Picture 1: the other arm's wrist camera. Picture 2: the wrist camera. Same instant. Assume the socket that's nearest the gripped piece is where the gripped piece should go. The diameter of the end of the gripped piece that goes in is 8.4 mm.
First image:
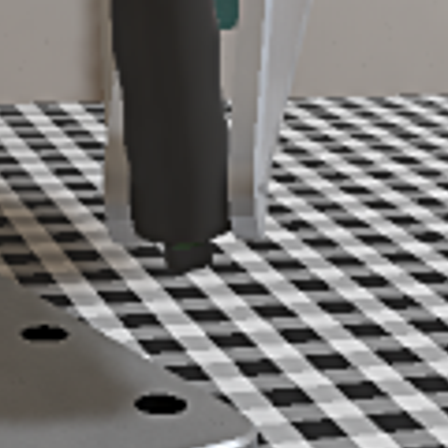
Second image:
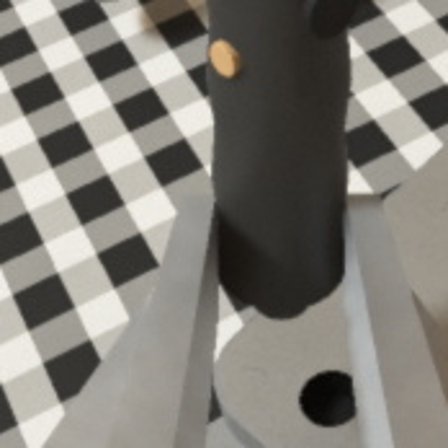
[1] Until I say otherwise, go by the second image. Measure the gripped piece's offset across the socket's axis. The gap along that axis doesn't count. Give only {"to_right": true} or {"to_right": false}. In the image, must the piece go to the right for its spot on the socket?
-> {"to_right": true}
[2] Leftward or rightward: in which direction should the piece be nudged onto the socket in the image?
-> Rightward
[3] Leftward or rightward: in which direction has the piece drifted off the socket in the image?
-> Leftward
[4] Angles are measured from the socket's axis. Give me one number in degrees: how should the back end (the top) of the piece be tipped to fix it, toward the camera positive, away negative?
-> +6°
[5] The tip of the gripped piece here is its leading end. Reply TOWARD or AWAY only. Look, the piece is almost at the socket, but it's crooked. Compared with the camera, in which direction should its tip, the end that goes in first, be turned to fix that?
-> AWAY
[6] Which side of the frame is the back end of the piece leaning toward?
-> Right
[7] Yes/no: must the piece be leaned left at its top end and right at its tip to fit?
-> yes
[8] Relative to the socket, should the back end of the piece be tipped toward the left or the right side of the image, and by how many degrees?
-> Toward the left side, 8 degrees
